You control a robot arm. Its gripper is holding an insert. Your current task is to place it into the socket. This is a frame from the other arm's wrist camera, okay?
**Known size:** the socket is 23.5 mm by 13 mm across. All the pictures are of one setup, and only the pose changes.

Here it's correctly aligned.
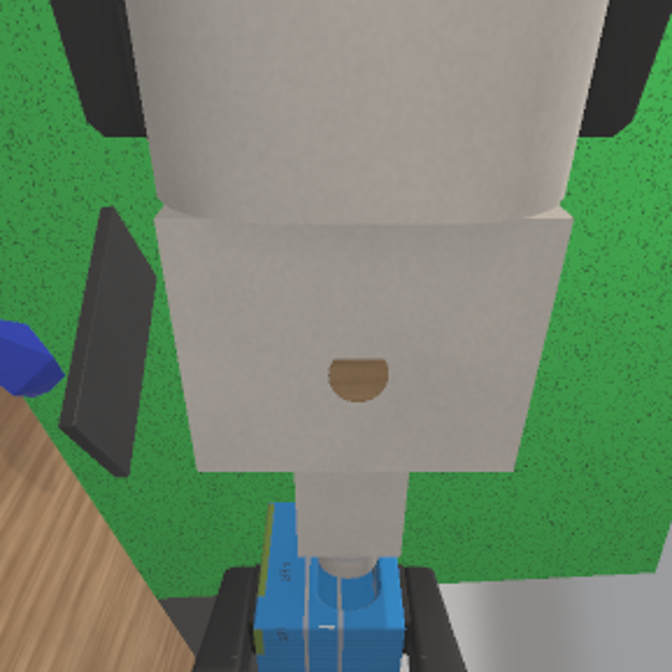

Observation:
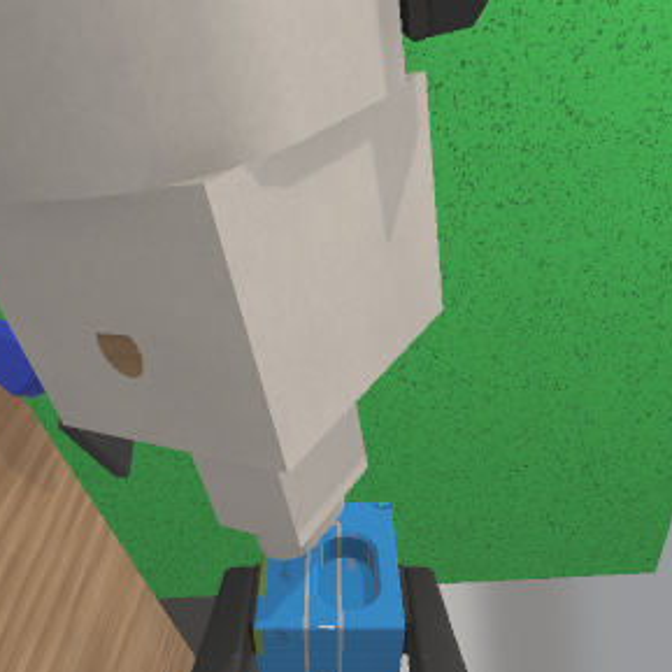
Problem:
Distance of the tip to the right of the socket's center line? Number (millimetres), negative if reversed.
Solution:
-9.1
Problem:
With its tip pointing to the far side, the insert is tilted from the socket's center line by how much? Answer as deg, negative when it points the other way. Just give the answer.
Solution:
0.1
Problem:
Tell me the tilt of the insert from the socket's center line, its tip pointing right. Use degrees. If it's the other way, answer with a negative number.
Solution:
10.9
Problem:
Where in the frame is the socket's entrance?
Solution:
(346, 568)
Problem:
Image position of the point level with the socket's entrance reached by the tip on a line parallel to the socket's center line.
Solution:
(305, 569)

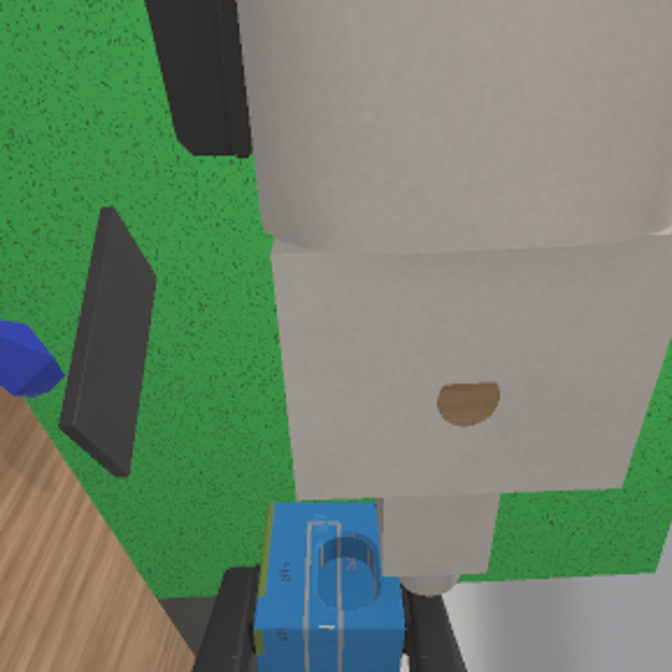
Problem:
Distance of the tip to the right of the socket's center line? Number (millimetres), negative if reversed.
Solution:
16.6
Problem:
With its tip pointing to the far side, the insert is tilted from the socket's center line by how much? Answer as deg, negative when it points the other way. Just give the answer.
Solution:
0.6
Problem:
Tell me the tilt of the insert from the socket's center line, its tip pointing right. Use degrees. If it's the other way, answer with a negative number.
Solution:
2.7
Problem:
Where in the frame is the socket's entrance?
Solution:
(346, 568)
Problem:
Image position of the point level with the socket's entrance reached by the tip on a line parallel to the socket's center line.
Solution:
(421, 580)

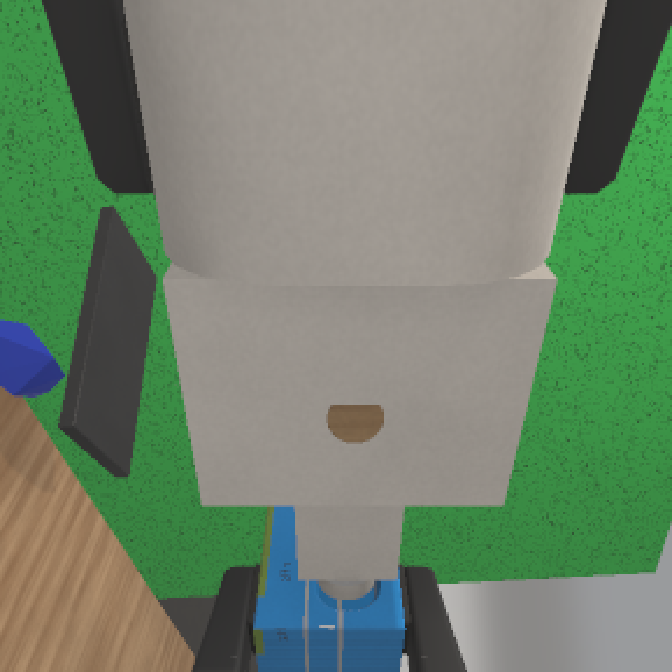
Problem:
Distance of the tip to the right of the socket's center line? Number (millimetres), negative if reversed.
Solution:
-0.2
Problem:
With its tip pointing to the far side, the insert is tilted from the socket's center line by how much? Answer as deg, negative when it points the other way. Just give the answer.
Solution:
0.1
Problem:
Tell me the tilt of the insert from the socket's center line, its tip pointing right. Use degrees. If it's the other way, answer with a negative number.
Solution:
0.0
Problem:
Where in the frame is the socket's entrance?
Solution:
(346, 568)
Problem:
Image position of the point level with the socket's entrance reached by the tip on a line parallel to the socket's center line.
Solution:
(345, 568)

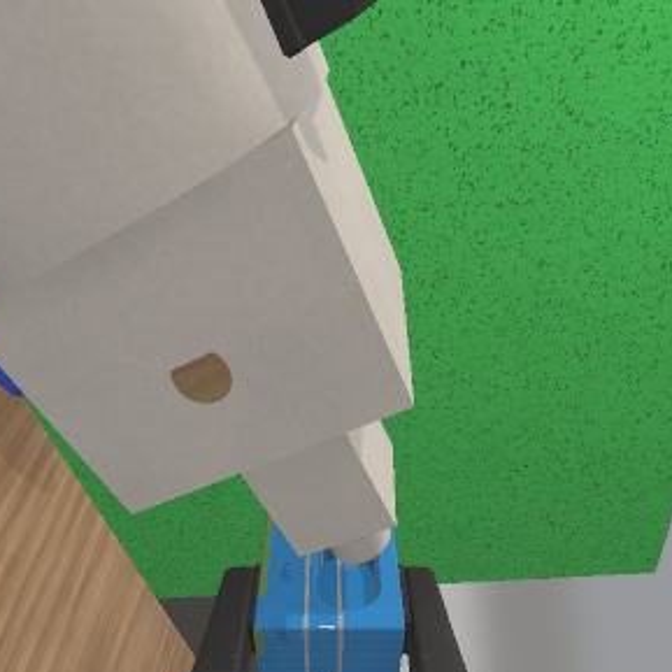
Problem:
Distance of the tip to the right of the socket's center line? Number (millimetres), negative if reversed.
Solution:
3.3
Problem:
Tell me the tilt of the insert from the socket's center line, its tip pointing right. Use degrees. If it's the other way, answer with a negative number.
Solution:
25.7
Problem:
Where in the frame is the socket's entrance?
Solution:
(346, 568)
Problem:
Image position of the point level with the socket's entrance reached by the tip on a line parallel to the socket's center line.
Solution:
(361, 573)

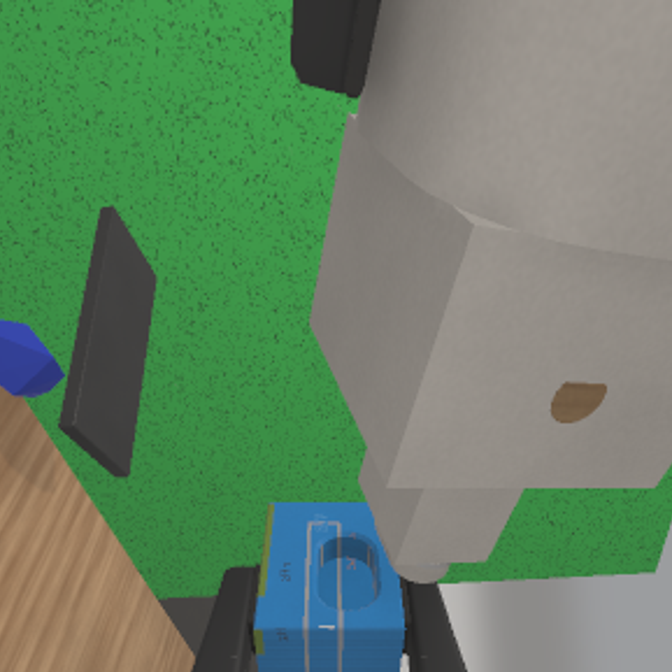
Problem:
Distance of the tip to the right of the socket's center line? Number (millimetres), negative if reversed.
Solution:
13.1
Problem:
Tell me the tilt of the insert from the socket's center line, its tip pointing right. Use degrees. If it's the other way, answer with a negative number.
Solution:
-11.4
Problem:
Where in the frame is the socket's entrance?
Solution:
(346, 568)
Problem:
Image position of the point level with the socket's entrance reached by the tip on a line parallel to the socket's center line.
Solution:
(405, 571)

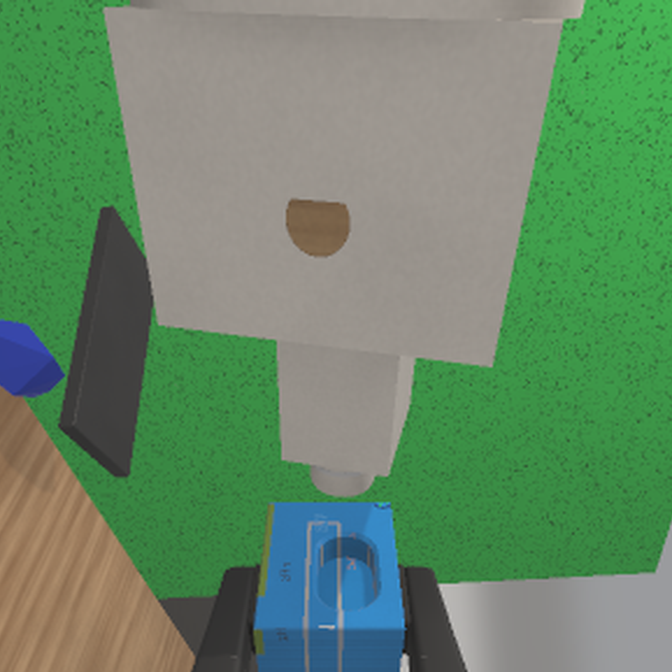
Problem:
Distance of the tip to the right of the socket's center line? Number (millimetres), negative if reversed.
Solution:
-0.2
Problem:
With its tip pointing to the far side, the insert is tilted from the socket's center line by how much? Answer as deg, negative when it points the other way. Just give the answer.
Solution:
0.4
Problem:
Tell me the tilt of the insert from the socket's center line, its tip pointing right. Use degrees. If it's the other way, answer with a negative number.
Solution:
-0.9
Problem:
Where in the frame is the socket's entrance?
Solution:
(346, 568)
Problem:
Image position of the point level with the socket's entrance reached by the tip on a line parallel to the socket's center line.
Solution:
(345, 554)

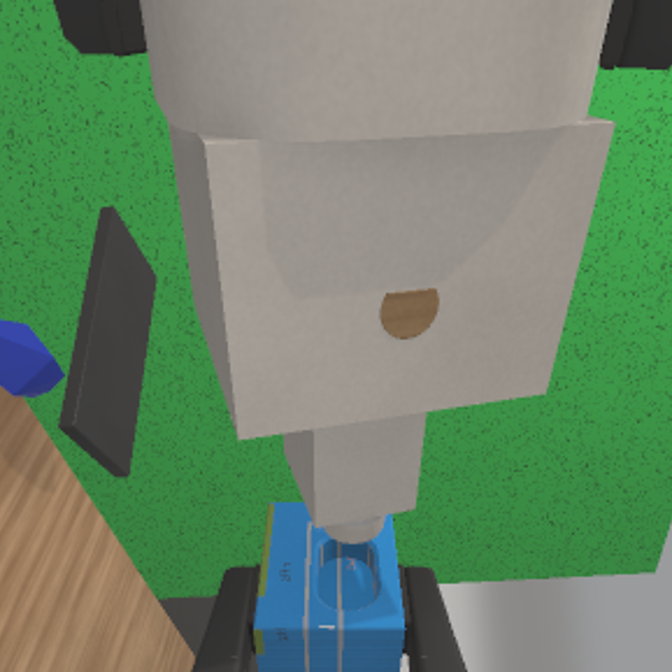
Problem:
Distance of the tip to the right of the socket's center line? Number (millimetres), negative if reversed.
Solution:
-0.5
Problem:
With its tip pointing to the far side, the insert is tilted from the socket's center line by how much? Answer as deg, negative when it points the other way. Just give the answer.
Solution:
0.0
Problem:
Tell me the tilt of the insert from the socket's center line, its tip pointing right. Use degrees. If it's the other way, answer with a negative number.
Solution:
0.0
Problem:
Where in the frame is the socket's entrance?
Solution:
(346, 568)
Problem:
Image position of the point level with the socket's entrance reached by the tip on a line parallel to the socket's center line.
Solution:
(344, 563)
